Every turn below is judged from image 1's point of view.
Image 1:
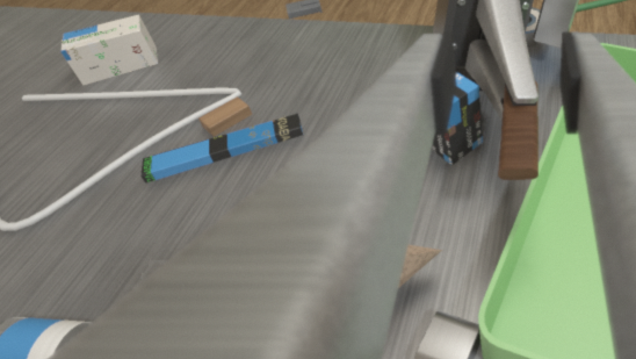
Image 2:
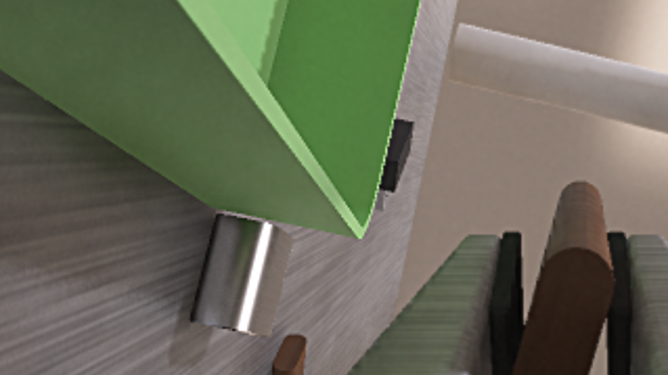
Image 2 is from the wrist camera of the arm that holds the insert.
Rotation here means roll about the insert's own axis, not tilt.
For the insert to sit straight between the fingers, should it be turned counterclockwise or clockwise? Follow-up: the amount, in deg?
Clockwise, 16 deg
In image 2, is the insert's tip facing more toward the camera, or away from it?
Away
